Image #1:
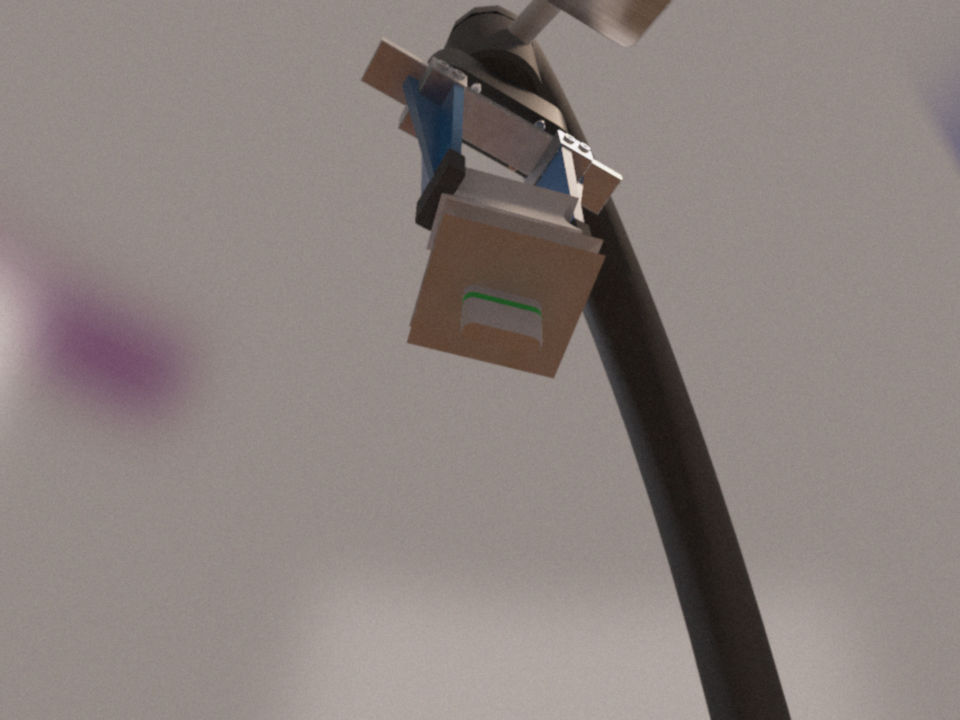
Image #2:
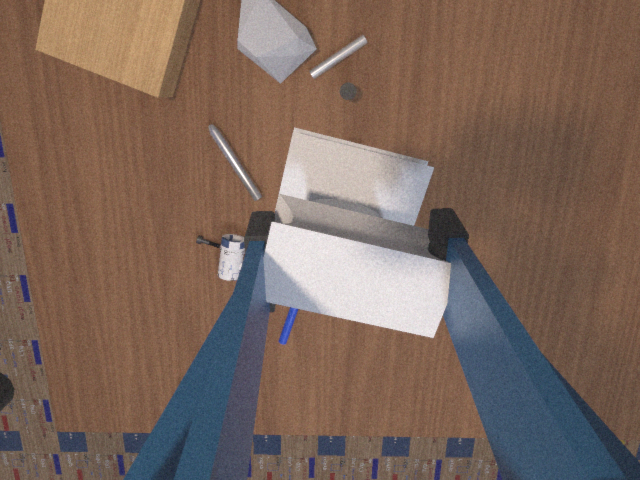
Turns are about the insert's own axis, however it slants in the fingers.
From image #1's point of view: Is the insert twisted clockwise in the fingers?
No
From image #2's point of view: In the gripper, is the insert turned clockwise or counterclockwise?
Clockwise
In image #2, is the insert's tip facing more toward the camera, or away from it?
Away
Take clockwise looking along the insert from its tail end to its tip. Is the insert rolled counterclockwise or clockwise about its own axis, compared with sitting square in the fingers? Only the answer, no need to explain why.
Clockwise
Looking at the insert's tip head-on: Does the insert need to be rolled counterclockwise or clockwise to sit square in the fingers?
Clockwise
